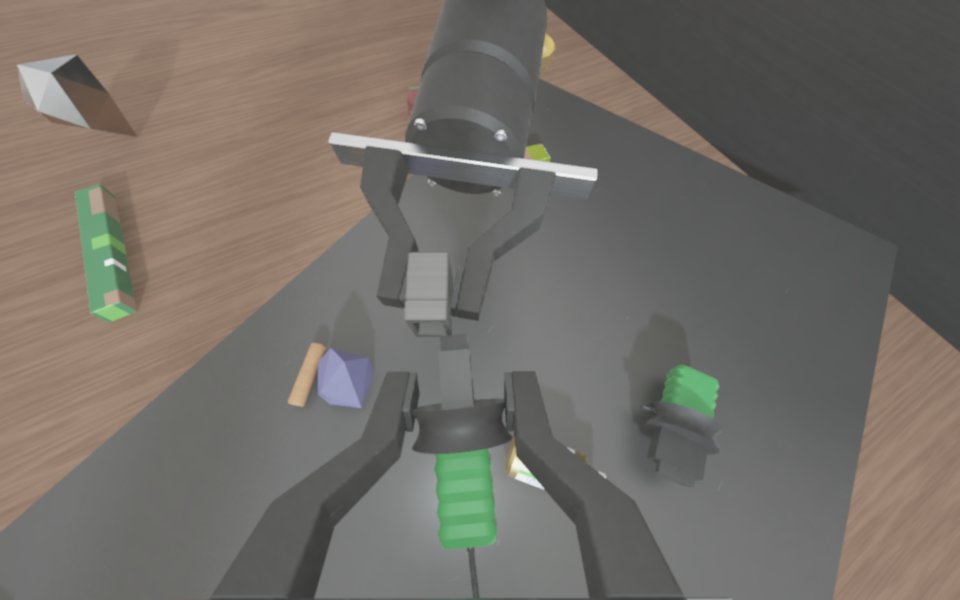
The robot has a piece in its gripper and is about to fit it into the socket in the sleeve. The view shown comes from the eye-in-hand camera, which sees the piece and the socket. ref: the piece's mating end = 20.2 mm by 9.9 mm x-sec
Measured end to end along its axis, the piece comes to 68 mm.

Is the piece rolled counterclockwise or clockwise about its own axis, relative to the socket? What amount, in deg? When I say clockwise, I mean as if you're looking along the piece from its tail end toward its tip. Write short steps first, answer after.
Across its tip, its midline runs from [442, 338] to [466, 336]
Matched to the socket, that would run from [442, 338] to [466, 336]
So it's rolled about 0°
Answer: 0°
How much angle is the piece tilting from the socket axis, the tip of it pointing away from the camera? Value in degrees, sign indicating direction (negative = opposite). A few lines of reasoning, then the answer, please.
If it were straight, the piece would be seen about 77° from end-on
It's seen about 84° from end-on
Its tail end leans 84 - 77 = 7° away from the camera, so its tip points towards the camera
Answer: -7
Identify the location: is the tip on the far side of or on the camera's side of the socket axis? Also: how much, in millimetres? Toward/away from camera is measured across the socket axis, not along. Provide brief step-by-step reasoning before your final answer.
Tip at [454, 337], socket at [429, 329]
Gap along the axis ≈ 2.4 mm
Pushed straight in, it lands at [454, 331]
Its miss has a component of 1.8 px away from the camera
Scale that way ≈ 0.64 px/mm
Offset = 1.8 / 0.64 = 2.8 mm
Answer: 2.8 mm to the far side
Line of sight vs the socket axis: 76°
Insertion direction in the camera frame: [0.00, -0.94, 0.34]
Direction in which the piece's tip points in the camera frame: [-0.09, -0.97, 0.22]
